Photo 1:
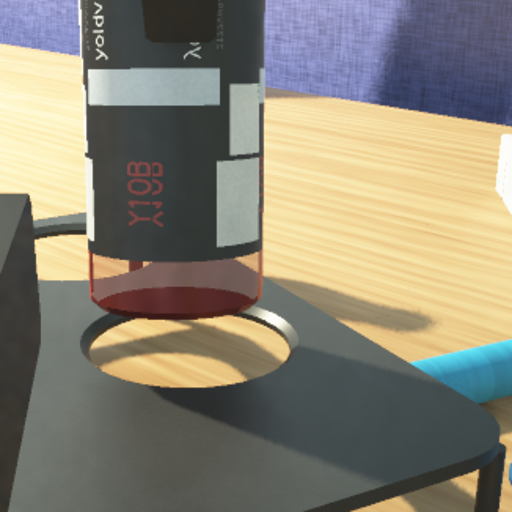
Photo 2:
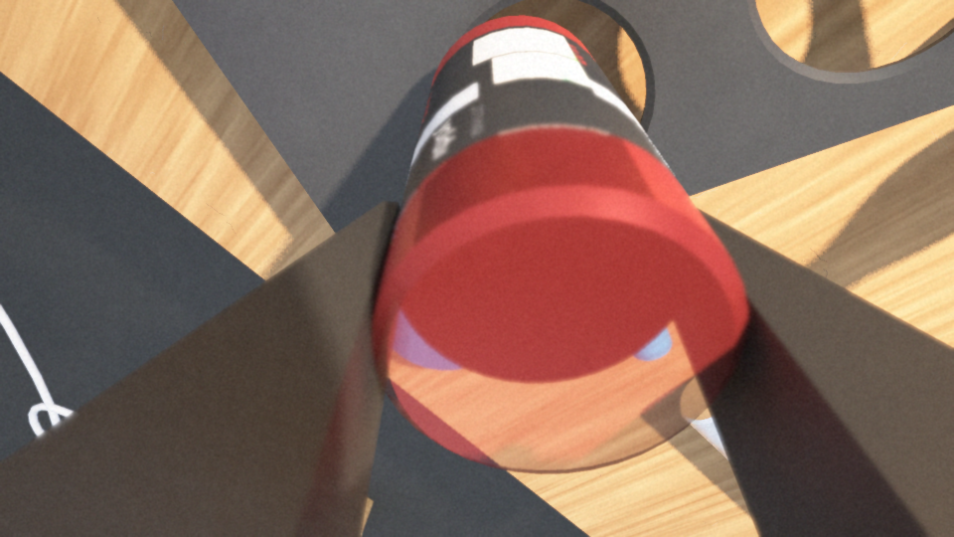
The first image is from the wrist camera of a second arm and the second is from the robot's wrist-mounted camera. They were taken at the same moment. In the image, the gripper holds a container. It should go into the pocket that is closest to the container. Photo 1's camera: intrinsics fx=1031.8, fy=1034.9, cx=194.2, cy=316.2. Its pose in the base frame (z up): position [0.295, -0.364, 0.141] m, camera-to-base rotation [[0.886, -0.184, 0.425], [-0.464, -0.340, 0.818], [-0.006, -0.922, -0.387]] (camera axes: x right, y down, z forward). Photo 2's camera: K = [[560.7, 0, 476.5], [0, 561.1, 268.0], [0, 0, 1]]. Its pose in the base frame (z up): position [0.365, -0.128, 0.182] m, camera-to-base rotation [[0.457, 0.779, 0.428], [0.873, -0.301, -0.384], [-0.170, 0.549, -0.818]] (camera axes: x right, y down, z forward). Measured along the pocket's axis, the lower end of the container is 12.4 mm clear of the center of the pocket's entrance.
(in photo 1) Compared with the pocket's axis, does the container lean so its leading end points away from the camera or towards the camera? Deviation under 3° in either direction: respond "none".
towards
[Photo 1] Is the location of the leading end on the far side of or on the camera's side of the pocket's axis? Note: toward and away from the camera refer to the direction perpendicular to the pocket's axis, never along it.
camera's side
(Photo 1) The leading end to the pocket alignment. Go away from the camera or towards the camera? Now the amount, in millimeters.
6.6 mm away
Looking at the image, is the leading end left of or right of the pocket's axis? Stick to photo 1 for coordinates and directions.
left
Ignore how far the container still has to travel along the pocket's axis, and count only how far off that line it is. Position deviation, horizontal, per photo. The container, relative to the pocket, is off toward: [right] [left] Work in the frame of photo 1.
Left
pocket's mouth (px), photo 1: (189, 338)
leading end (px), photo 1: (176, 302)
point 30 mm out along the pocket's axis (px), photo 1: (188, 222)
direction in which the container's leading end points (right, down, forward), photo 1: [0.01, 0.97, 0.23]
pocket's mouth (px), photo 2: (545, 104)
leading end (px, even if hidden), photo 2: (515, 106)
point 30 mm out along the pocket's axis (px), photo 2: (536, 147)
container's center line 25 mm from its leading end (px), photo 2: (521, 145)
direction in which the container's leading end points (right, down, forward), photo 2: [0.00, -0.56, 0.83]
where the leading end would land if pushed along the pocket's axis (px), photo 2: (520, 91)
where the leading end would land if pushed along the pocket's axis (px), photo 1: (177, 349)
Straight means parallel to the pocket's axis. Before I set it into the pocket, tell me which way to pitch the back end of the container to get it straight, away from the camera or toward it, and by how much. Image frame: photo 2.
Away from the camera by 2.3°
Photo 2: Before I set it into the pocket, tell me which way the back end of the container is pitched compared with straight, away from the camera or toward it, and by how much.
Toward the camera by 2.3°
